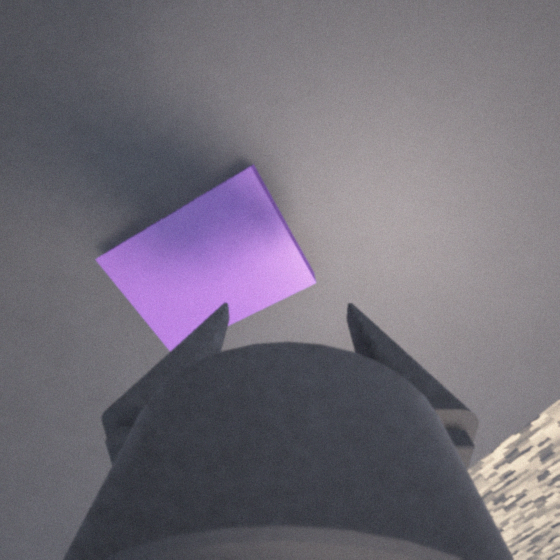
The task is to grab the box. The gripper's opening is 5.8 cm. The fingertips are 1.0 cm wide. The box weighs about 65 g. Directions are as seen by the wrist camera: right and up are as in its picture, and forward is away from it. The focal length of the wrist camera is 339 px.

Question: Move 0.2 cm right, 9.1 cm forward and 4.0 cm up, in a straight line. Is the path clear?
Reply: No
